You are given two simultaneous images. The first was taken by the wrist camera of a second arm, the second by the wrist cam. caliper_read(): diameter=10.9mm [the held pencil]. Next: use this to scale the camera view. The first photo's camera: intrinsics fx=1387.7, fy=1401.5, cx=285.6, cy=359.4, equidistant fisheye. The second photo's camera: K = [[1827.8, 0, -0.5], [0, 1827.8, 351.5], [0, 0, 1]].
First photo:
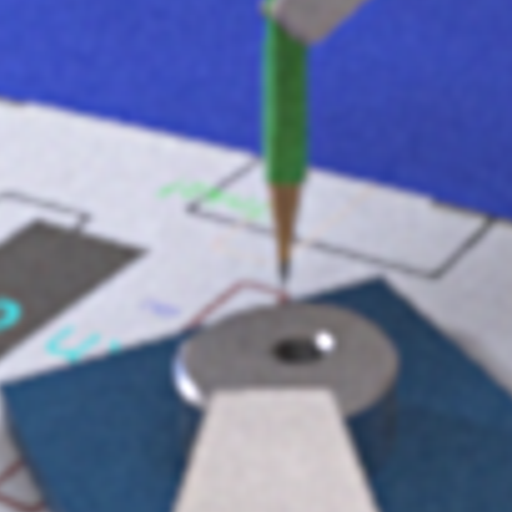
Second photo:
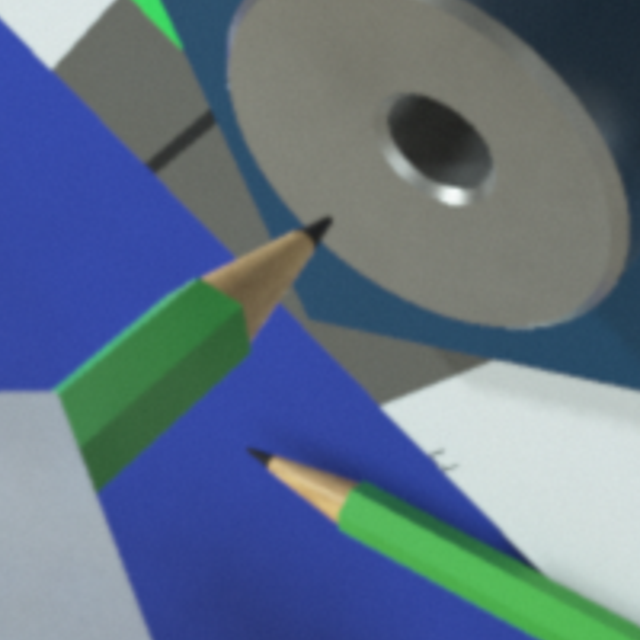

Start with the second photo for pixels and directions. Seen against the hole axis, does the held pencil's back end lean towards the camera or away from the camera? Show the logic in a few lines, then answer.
If it were straight, the held pencil would be seen about 58° from end-on
It's seen about 40° from end-on
Its back end leans 58 - 40 = 18° towards the camera, so its leading end points away from the camera
Answer: Towards
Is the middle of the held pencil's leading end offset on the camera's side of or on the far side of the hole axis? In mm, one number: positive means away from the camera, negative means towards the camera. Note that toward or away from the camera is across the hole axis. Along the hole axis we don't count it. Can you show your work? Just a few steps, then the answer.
The second photo: leading end at x=328, y=220, hole at x=433, y=149
The first photo: leading end at x=283, y=284, hole at x=298, y=347
Let g be the gap along the axis, d the offset away from the second photo's camera, and s the offset to the right in the second photo
s ≈ -3.5 mm
In the second photo it looks 13.2 mm out along the axis: 0.81 g + 0.59 d + 0.01 s = 13.2
In the first photo it looks 15.2 mm out along the axis: 0.84 g - 0.5 d - 0.21 s = 15.2
Solving: g = 16.8 mm, d = -0.7 mm
Answer: -0.7
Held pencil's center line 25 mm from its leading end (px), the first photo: x=285, y=182
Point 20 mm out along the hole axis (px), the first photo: x=295, y=277
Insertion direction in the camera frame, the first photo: [0.03, 0.83, 0.55]
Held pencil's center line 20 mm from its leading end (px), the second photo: x=234, y=301
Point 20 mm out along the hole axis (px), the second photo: x=334, y=261
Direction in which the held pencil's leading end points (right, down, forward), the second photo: [0.61, -0.47, 0.64]
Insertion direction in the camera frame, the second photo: [0.64, -0.67, 0.38]
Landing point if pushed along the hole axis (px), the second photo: x=412, y=127
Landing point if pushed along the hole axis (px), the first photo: x=286, y=343
